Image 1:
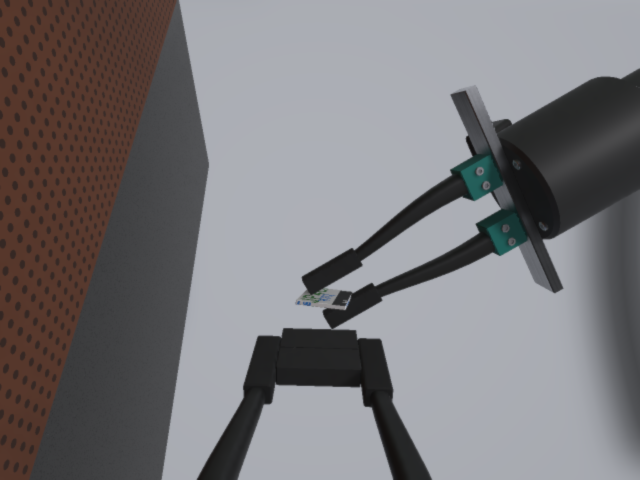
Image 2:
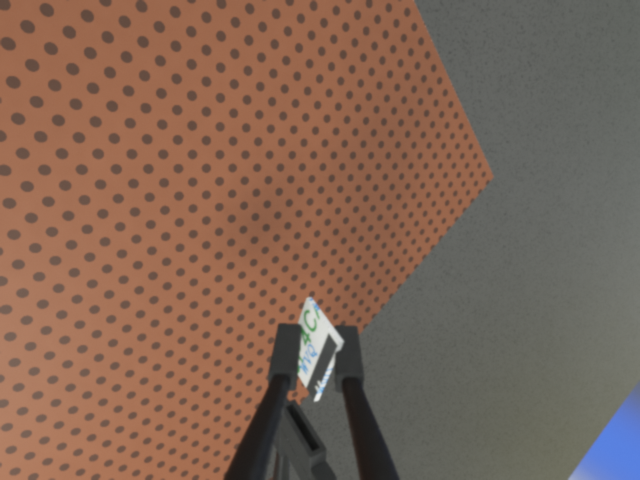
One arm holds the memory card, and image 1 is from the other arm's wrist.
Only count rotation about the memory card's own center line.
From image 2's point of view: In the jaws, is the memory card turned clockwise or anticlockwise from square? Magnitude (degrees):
anticlockwise, 32°

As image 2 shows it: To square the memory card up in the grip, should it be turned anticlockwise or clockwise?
clockwise
